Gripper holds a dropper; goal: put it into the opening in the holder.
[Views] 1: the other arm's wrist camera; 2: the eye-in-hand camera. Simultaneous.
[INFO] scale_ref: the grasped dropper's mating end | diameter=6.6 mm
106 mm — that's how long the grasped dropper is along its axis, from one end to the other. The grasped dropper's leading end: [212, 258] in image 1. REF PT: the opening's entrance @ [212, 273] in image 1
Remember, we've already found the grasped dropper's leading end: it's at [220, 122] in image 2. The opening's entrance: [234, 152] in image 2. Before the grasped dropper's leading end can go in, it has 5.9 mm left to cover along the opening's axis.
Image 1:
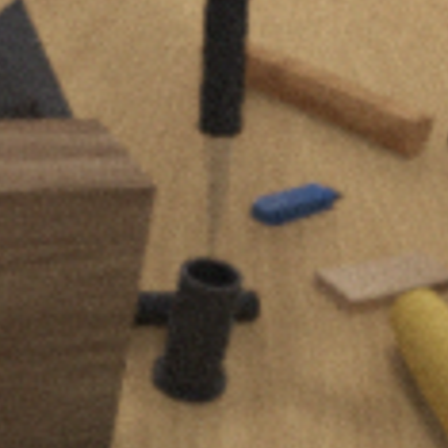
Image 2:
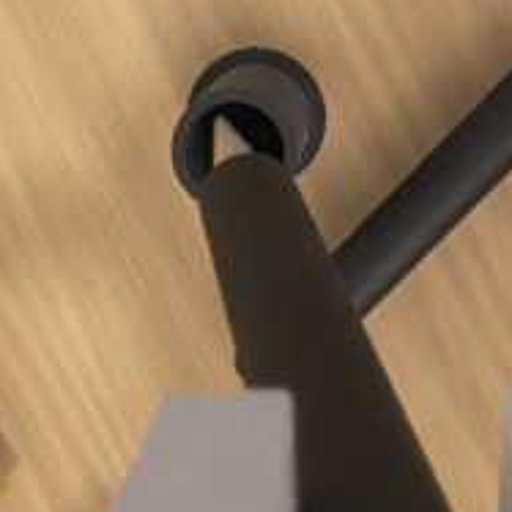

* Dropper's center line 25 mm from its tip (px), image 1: [219, 143]
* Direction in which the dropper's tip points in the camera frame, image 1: [-0.04, 0.96, 0.28]
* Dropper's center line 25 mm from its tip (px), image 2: [245, 191]
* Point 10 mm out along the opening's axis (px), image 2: [225, 167]
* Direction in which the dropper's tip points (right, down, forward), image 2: [-0.17, -0.38, 0.91]
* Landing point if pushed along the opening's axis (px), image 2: [226, 115]
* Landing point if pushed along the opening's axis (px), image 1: [207, 282]
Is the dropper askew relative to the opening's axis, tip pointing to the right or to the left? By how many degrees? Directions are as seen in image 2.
Left, 11 degrees
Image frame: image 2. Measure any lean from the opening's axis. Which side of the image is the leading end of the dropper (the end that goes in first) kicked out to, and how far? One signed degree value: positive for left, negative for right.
11°
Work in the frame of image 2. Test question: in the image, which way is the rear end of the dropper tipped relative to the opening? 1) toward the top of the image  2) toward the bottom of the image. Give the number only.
2
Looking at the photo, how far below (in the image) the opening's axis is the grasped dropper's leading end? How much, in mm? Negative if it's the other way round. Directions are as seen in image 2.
-4
